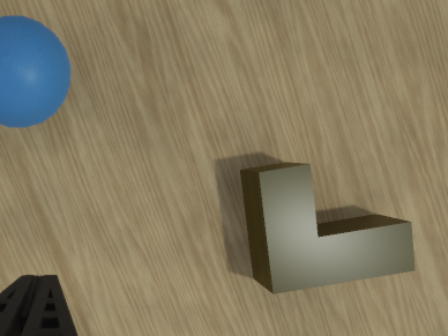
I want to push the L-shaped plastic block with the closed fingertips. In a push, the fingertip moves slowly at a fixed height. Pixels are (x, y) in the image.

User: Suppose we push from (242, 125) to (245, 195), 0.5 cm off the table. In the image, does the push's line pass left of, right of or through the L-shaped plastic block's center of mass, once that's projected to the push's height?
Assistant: Left of it

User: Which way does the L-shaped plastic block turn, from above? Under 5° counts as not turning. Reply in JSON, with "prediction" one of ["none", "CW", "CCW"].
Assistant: {"prediction": "CCW"}
